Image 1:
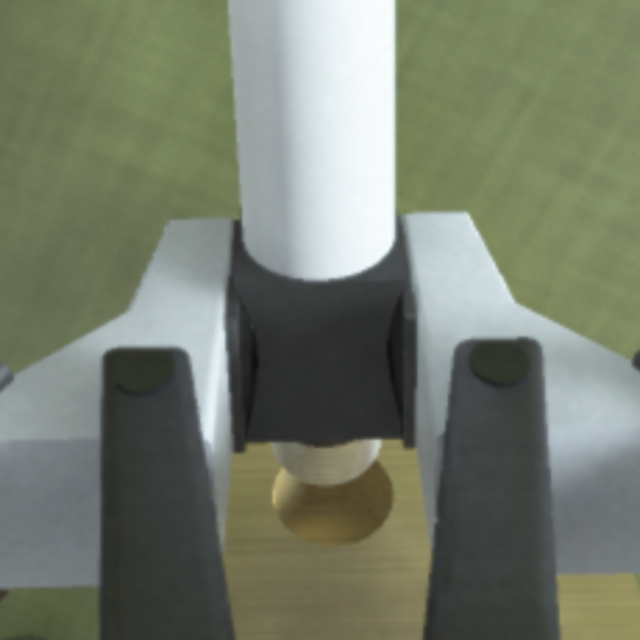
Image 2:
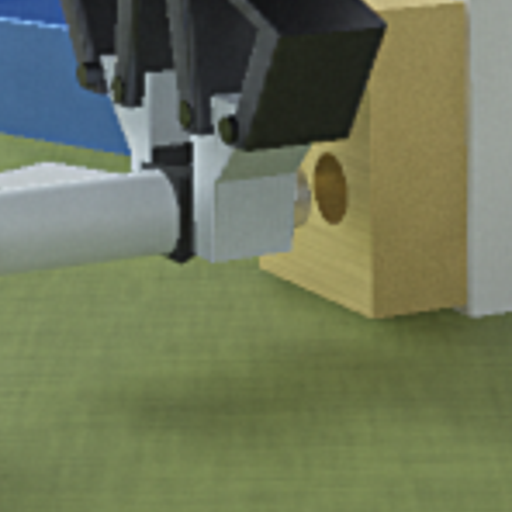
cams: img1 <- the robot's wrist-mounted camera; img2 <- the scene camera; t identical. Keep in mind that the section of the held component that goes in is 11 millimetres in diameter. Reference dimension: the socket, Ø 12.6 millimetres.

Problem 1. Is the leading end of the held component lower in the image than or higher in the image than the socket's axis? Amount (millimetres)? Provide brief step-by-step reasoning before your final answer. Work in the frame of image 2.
Leading end at [297, 194], socket at [330, 188]
Gap along the axis ≈ 6.7 mm
Pushed straight in, it lands at [331, 190]
Its miss has a component of 1.5 px down in the image
Scale that way ≈ 5.9 px/mm
Offset = 1.5 / 5.9 = 0.3 mm
Answer: Lower, 0.3 mm

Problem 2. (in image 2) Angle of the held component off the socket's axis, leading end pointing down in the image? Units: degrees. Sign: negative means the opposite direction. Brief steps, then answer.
Leading end at [297, 194]
50 mm back along its center line: [22, 230]
If it were straight, that would be at [21, 230]
The difference has a component of 0.2 px up in the image
At about 6.2 px/mm, that's 0.2 / 6.2 = 0.0 mm
Its rear end leans asin(0.0 / 50) = 0° that way
Answer: 0
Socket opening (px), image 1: [333, 492]
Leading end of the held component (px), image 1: [326, 442]
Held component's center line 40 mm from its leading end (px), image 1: [313, 90]
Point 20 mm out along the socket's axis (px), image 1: [328, 336]
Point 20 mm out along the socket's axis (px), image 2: [224, 202]
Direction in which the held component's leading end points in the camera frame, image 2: [0.90, -0.12, 0.43]
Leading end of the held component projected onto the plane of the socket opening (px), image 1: [327, 492]
